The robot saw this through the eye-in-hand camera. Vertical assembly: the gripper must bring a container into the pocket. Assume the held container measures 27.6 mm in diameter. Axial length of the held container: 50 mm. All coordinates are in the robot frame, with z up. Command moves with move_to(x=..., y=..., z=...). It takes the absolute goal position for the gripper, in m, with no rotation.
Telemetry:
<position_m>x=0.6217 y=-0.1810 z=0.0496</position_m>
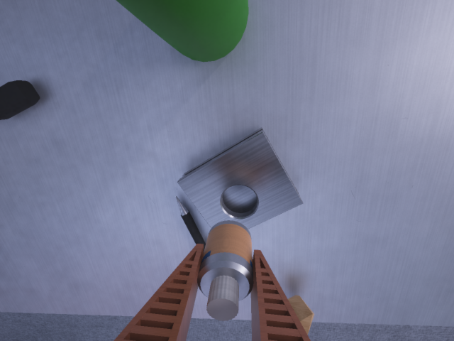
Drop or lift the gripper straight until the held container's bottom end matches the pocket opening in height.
move_to(x=0.6217, y=-0.1810, z=0.0139)
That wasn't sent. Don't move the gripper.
move_to(x=0.6217, y=-0.1810, z=0.0496)
